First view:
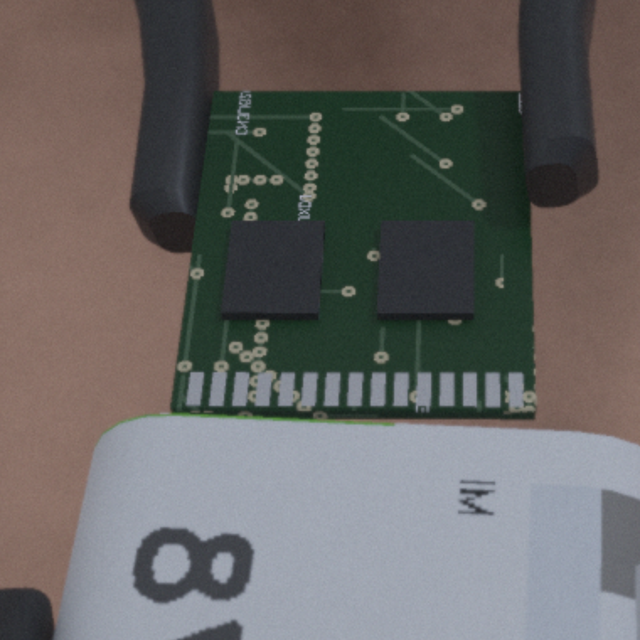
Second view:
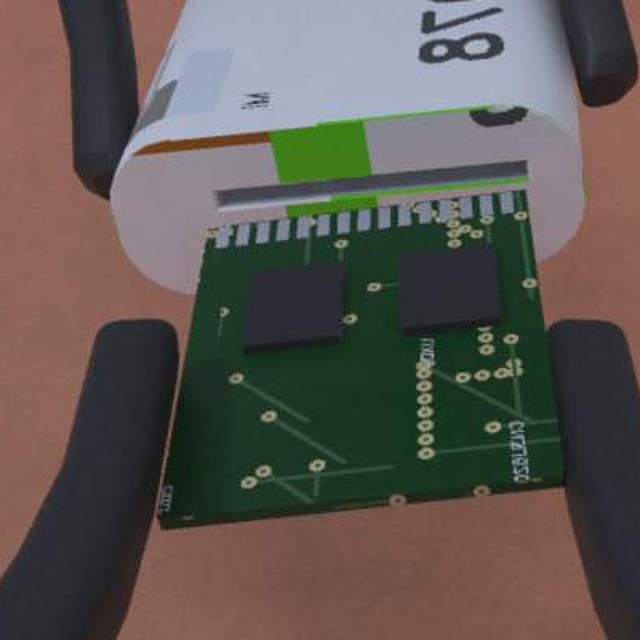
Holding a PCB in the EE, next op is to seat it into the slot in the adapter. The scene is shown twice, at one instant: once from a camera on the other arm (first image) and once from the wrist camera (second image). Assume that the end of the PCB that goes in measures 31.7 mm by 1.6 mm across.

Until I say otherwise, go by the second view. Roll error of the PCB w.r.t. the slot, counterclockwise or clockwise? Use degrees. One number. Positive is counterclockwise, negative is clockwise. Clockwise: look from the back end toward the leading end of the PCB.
0
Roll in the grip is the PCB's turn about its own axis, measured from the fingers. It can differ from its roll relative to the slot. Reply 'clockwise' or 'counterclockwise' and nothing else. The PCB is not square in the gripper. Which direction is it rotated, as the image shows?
counterclockwise
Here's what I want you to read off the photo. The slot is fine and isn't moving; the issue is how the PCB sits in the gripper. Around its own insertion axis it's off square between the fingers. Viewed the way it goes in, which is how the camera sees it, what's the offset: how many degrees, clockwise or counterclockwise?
9 degrees counterclockwise
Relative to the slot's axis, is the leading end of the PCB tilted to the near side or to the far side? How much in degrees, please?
Near side, 1 deg
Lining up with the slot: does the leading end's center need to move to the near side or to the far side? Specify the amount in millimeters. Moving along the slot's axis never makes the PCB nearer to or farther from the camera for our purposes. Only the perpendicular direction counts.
Far side, 0.1 mm
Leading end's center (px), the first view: [353, 415]
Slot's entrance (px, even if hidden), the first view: [347, 469]
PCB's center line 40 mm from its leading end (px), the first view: [370, 95]
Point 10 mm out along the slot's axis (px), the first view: [357, 374]
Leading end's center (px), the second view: [366, 214]
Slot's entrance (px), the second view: [370, 186]
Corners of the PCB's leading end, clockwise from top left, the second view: [208, 226], [525, 188], [527, 201], [211, 239]
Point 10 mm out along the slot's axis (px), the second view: [363, 239]
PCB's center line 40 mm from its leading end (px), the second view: [360, 503]
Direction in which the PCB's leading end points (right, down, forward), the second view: [-0.01, -0.59, 0.81]
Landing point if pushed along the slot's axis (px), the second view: [370, 185]
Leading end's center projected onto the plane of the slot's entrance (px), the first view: [346, 469]
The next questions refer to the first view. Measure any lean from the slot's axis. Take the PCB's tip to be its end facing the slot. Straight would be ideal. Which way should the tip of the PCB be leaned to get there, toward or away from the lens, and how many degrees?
Away from the lens, 2°
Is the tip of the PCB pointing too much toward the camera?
Yes
